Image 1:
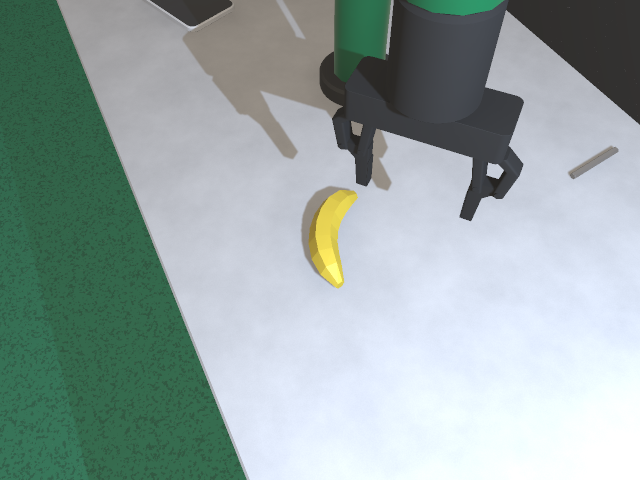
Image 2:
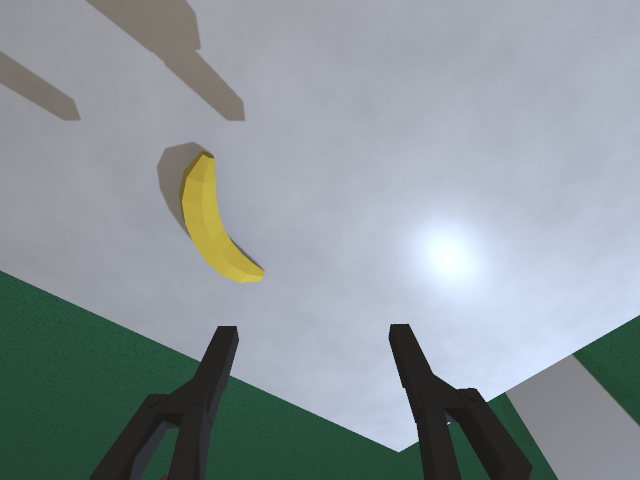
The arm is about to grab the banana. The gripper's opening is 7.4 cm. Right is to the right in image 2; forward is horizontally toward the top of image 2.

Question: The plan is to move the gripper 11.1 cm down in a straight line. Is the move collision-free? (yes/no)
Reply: no
